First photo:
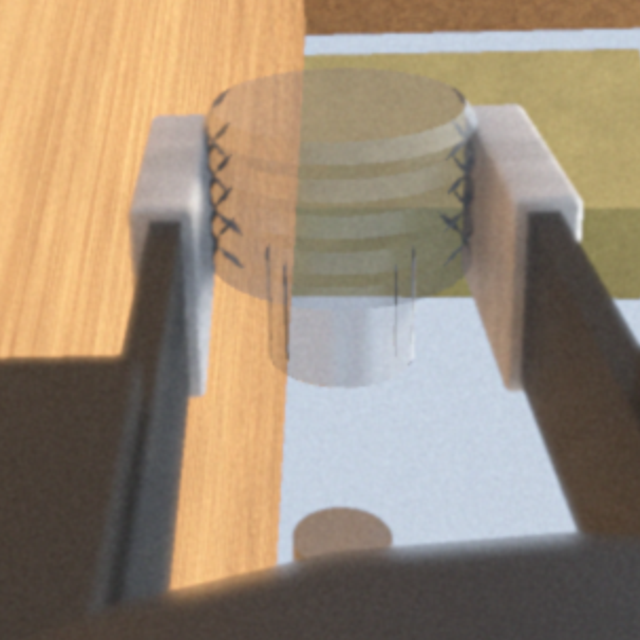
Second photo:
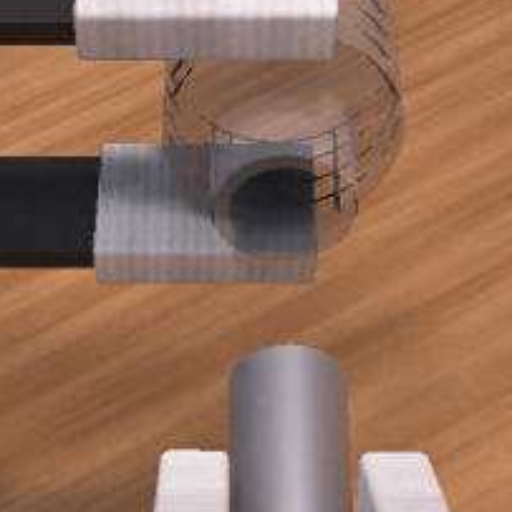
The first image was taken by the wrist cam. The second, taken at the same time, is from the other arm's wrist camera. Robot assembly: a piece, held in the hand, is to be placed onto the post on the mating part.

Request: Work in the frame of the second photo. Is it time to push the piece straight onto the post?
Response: Yes. It's lined up and straight, so slide it straight on.
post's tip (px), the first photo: (342, 537)
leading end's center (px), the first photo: (340, 351)
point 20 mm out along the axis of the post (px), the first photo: (341, 415)
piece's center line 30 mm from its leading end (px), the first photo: (338, 142)
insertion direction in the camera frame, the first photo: [0.04, 0.94, 0.33]
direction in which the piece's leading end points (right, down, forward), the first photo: [0.04, 0.94, 0.33]
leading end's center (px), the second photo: (283, 210)
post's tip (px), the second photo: (287, 383)
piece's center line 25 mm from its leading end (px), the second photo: (281, 86)
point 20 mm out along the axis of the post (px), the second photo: (285, 264)
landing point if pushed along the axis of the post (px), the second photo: (287, 383)
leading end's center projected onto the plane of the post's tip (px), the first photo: (342, 537)
